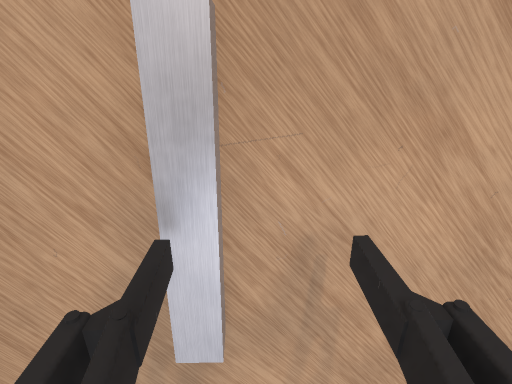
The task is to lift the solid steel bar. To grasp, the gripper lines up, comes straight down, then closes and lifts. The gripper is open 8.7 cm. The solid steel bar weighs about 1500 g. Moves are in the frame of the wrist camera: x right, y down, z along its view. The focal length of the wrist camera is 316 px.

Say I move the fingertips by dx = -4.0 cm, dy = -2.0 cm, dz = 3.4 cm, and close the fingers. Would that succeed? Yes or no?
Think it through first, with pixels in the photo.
Open fingertips: (119, 209) and (266, 206)
Their height above the table: 0.8 cm
Way in: clear.
The fingers overlap it by 2.1 cm from their tips.
Width at the pads: 3.1 cm
Once gripped, the pads press on it head-on.
Weight: about 1500 g
Center of mass: (192, 212), 0.0 cm horizontally from the middle of where it's gripped
The pads can hold that.
Answer: Yes
